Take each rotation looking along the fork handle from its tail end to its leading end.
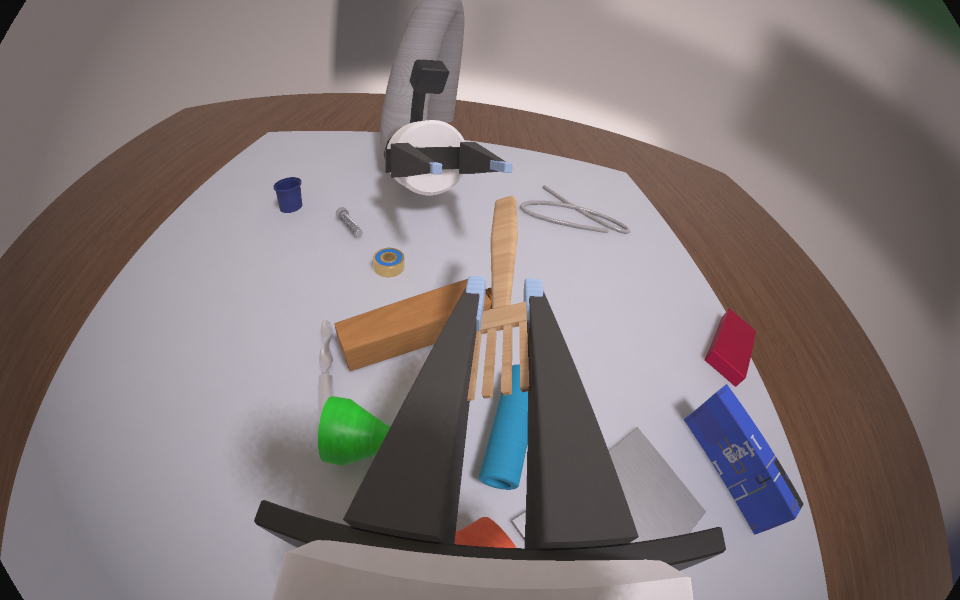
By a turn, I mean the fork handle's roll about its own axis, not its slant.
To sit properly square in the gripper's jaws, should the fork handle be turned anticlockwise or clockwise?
Clockwise
